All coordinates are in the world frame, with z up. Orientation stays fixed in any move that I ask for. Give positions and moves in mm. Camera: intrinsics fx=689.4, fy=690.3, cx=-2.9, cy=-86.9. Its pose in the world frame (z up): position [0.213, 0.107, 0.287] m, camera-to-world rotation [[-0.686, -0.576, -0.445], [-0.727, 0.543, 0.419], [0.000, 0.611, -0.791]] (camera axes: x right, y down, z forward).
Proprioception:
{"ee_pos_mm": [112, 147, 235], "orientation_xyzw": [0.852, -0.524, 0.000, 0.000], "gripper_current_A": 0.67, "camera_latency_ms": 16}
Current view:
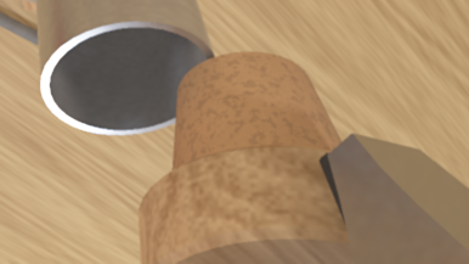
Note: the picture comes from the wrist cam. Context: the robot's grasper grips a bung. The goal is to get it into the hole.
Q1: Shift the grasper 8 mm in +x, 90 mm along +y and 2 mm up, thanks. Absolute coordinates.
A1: [120, 237, 237]
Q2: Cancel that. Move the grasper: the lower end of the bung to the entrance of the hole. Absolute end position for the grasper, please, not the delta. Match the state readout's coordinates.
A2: [127, 161, 234]
